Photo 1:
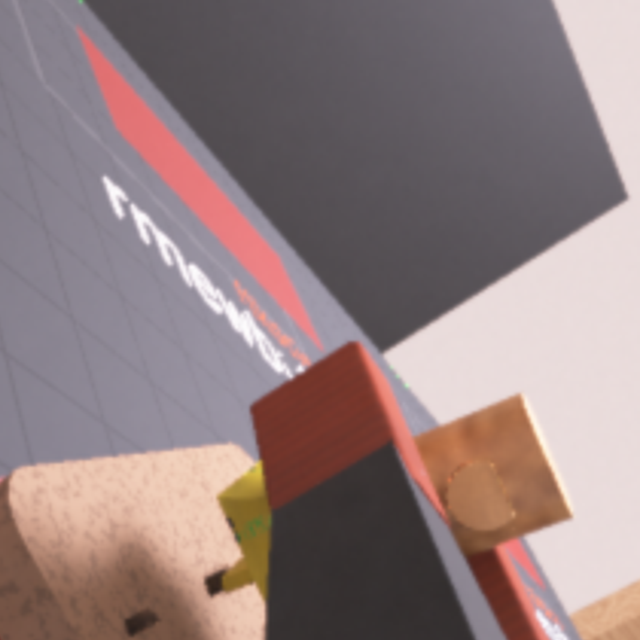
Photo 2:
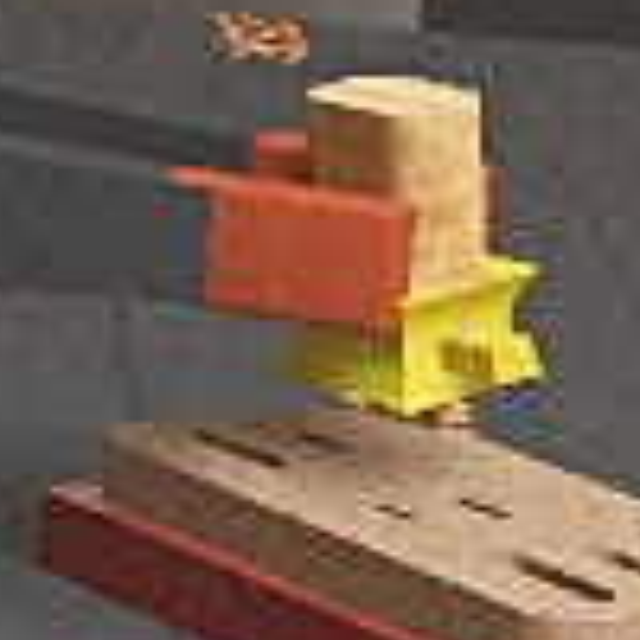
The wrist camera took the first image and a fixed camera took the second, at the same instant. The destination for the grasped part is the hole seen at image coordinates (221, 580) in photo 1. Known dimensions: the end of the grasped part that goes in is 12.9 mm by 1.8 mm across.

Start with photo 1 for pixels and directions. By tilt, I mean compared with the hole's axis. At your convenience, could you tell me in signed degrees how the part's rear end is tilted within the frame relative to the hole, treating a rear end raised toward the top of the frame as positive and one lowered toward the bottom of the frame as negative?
-8°
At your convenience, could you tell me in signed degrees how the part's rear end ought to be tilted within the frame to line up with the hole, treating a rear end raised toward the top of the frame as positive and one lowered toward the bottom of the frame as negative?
+8°
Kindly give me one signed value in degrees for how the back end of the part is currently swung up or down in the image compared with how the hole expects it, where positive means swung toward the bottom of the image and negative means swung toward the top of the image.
+8°
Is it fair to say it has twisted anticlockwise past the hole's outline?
Yes
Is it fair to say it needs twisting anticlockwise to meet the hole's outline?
No
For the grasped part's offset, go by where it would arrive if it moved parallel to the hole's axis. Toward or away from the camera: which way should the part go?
Away from the camera
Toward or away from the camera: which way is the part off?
Toward the camera
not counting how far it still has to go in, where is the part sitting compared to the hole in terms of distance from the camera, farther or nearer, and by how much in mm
nearer, 14.0 mm
